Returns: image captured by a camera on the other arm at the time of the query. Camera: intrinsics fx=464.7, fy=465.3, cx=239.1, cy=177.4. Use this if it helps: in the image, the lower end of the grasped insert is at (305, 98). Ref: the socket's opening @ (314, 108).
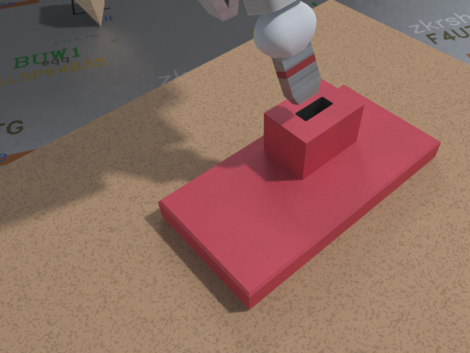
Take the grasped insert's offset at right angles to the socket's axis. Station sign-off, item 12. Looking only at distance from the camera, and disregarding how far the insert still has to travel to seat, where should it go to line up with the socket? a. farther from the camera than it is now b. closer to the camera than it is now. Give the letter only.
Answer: a
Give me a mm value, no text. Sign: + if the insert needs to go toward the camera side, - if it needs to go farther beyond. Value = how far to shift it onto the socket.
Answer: -5.5
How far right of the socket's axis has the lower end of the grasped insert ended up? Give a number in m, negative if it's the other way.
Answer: -0.0030
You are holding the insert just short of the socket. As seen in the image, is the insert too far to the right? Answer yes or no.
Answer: No
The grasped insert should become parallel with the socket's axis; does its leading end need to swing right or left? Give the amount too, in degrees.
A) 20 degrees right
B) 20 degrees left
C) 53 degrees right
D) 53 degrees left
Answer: B
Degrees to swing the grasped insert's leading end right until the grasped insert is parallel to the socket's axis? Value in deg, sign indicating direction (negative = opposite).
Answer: -20
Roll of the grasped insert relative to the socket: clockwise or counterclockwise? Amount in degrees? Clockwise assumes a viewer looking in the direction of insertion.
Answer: counterclockwise, 1 degree
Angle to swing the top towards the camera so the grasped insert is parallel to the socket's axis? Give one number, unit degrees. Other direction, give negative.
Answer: 15
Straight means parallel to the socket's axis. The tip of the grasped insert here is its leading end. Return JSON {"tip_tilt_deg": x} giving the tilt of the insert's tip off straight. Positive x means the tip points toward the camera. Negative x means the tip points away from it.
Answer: {"tip_tilt_deg": 15}
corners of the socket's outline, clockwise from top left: (294, 113), (322, 96), (333, 103), (305, 121)
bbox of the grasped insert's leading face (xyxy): [292, 91, 318, 105]
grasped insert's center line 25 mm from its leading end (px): (281, 16)
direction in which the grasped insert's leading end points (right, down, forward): [0.34, 0.82, 0.47]
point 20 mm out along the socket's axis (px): (320, 55)
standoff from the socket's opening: 0.0084 m
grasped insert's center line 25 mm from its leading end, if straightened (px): (312, 22)
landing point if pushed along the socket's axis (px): (303, 119)
